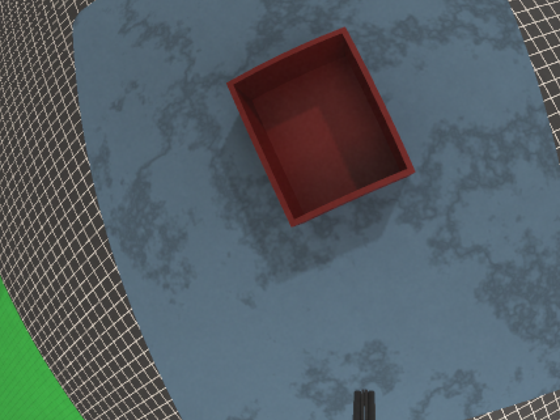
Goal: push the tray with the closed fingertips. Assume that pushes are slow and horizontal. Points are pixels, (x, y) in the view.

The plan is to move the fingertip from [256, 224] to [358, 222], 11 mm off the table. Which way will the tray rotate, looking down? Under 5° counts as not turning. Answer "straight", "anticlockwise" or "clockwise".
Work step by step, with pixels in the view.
In the view, it goes mostly right.
The center of mass is at [322, 129].
The push's line passes below the center of mass.
Pushing right, below the center of mass, turns it counterclockwise.
Answer: anticlockwise
